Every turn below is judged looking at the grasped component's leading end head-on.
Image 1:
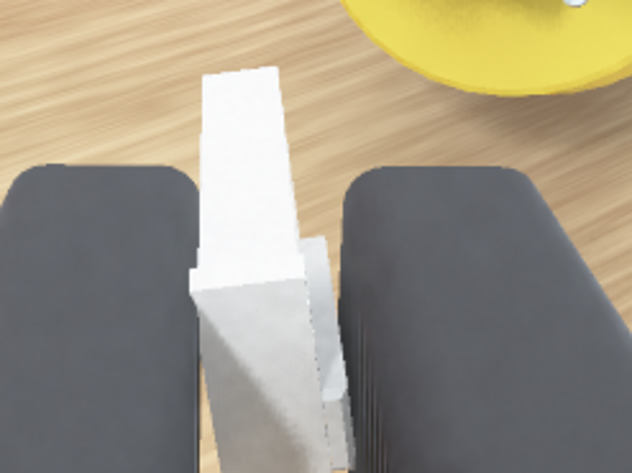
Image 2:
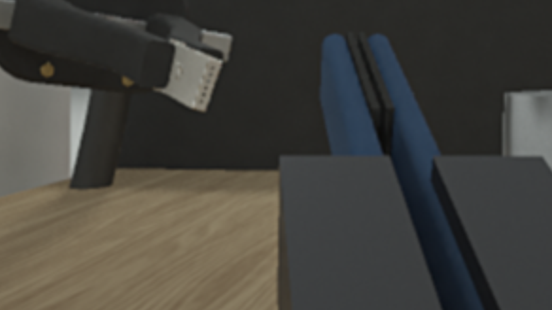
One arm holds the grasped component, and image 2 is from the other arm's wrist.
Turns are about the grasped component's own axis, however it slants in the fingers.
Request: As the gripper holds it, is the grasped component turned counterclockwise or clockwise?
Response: Clockwise

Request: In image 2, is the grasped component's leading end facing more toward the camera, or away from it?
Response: Toward
